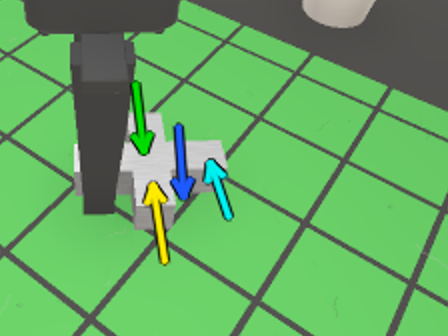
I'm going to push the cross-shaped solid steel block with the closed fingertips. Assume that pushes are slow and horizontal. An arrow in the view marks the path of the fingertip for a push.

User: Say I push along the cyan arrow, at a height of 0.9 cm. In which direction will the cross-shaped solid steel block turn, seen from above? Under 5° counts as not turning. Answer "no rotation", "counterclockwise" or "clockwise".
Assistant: counterclockwise
